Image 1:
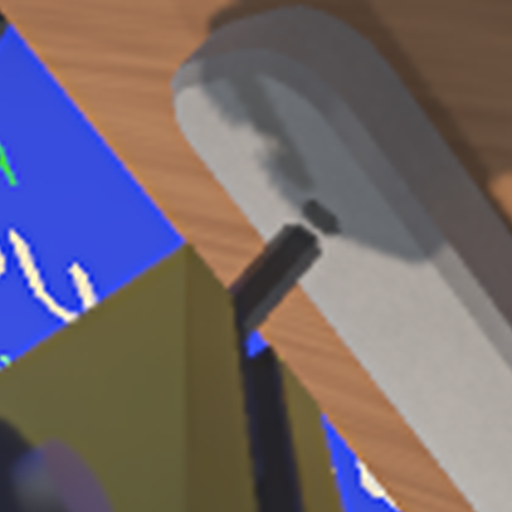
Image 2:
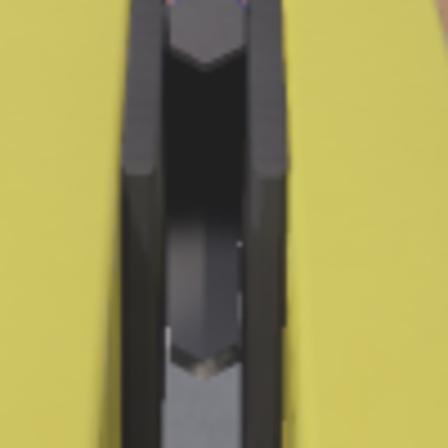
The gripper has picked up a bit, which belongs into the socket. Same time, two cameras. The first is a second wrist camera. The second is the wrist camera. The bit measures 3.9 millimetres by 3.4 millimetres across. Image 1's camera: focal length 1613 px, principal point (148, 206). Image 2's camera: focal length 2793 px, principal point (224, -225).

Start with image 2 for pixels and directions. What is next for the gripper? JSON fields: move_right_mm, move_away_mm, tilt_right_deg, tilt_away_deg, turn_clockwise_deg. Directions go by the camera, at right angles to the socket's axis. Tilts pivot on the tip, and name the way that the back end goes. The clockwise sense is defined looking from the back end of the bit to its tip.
{"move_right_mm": 0.1, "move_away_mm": 0.0, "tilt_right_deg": 0, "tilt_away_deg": 0, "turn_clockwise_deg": 0}
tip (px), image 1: (305, 237)
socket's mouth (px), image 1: (320, 218)
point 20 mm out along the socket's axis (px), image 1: (168, 392)
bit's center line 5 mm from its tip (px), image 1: (268, 279)
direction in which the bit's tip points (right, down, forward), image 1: [0.63, -0.66, 0.41]
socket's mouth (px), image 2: (204, 340)
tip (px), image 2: (203, 325)
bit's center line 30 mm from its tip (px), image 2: (205, 84)
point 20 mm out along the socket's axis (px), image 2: (206, 194)
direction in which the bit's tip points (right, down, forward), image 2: [-0.01, 0.50, 0.87]
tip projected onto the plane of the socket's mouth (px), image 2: (203, 339)
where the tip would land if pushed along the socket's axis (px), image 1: (321, 219)
